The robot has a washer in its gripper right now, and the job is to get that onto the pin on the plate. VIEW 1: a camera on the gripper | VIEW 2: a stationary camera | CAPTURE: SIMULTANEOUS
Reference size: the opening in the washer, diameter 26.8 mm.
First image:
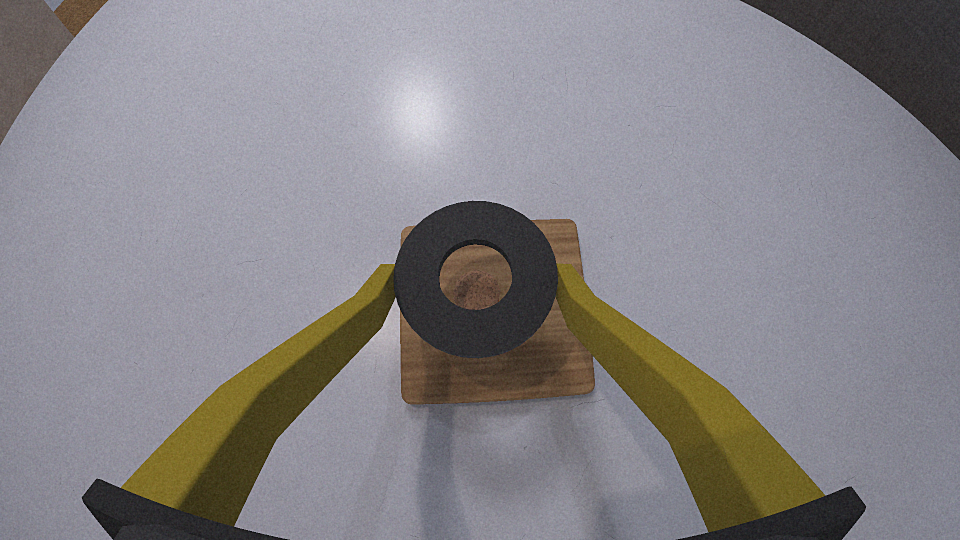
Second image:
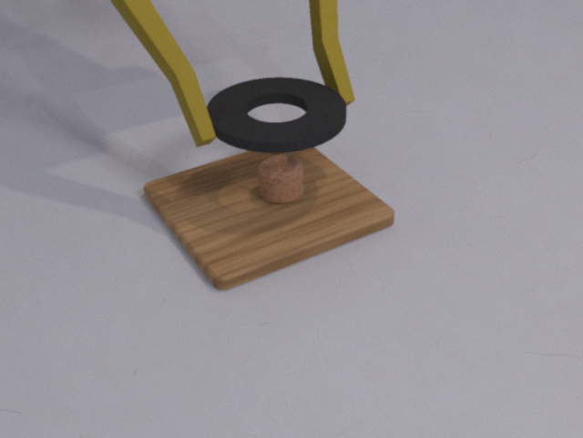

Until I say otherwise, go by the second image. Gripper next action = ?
It's lined up and straight, so push it straight on.
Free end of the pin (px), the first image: (476, 291)
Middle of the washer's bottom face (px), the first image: (475, 278)
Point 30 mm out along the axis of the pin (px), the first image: (475, 268)
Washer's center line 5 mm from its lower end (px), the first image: (475, 273)
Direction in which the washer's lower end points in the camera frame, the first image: [0.02, 0.33, 0.94]
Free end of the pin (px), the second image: (280, 163)
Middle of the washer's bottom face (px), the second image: (276, 117)
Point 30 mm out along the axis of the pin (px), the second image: (277, 101)
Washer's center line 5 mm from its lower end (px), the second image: (276, 107)
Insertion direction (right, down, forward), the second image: [0.04, 0.82, 0.57]
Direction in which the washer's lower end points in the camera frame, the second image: [0.01, 0.81, 0.58]
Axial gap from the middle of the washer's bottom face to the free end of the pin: 21.9 mm
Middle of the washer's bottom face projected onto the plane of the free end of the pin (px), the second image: (279, 162)
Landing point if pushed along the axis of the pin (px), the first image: (476, 293)
